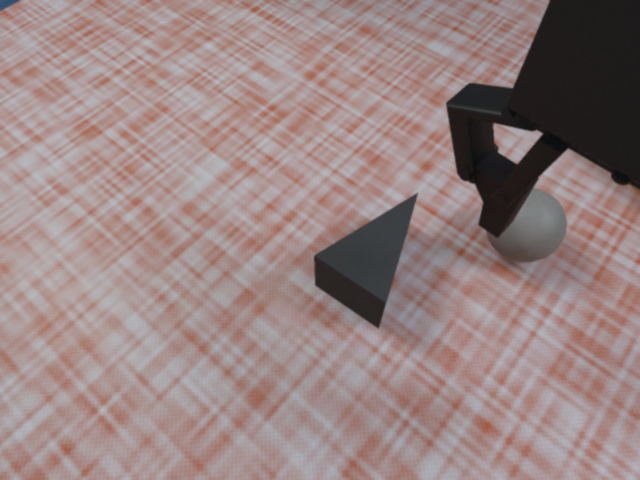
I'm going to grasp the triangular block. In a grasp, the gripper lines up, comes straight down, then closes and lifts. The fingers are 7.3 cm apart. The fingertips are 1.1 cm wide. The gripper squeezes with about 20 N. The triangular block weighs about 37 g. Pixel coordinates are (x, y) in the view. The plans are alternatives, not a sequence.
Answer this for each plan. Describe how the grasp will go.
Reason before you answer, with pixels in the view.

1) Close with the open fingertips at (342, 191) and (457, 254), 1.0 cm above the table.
Way in: clear.
The fingers overlap it by 2.3 cm from their tips.
Width at the pads: 0.7 cm
Once gripped, the pads press on it about 20° from head-on.
Weight: about 37 g
Center of mass: (370, 263), 3.4 cm horizontally from the middle of where it's gripped
The pads can hold that.
Answer: It's held firmly, and lifts cleanly.

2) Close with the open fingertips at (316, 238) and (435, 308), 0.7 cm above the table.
Way in: clear.
The fingers overlap it by 2.6 cm from their tips.
Width at the pads: 2.9 cm
Once gripped, the pads press on it about 20° from head-on.
Weight: about 37 g
Center of mass: (370, 263), 0.2 cm horizontally from the middle of where it's gripped
The pads can hold that.
Answer: It's held firmly, and lifts cleanly.
